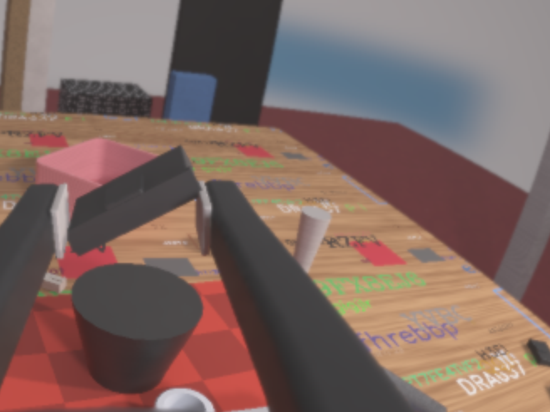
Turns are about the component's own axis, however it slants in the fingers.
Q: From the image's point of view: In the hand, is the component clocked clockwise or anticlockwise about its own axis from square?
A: Anticlockwise
